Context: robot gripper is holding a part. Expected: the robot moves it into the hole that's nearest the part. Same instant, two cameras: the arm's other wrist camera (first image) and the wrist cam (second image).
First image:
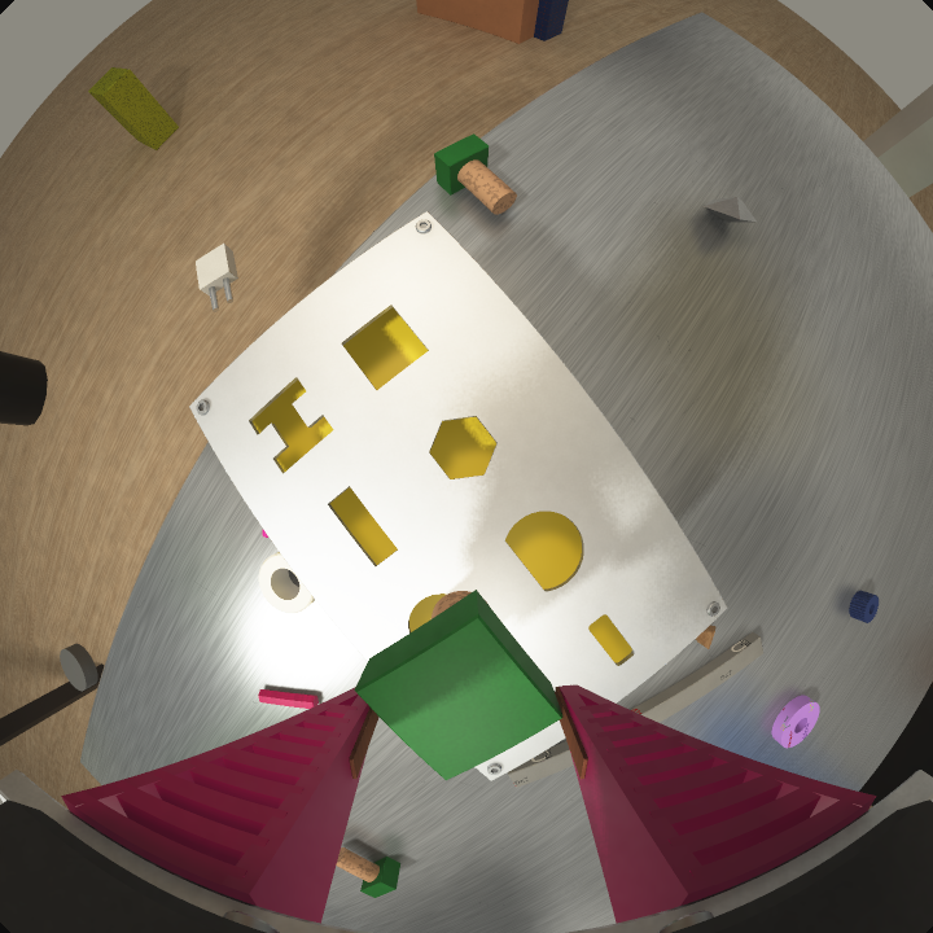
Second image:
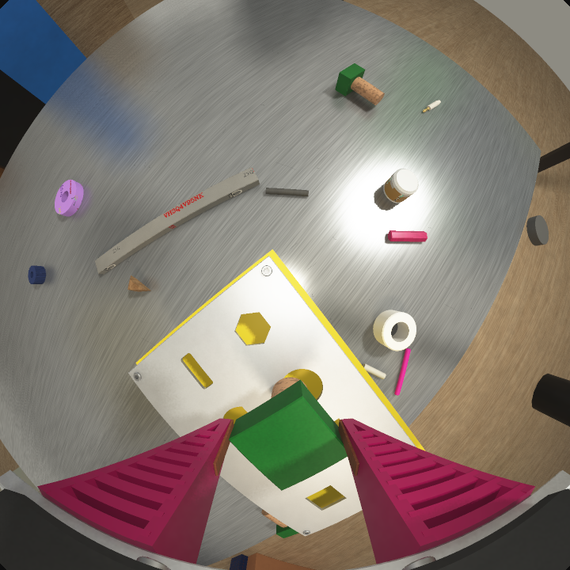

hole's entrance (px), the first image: (443, 626)
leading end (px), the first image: (462, 619)
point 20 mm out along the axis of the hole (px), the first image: (439, 654)
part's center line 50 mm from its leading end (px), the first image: (460, 709)
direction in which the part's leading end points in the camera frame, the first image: [-0.01, -0.02, 1.00]
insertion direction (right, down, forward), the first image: [0.00, 0.00, 1.00]
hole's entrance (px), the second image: (301, 388)
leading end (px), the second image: (290, 393)
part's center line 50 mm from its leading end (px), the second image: (291, 450)
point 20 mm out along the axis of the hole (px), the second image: (304, 406)
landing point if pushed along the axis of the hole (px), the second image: (290, 393)
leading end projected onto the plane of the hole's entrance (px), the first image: (462, 618)
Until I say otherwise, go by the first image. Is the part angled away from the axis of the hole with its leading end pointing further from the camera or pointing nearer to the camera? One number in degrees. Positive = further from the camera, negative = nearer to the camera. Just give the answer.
-1
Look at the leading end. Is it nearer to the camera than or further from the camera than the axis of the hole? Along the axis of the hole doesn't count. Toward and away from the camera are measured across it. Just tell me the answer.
nearer
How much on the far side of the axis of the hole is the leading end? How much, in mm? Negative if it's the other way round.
-3.4
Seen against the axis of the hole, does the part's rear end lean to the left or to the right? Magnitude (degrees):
0°
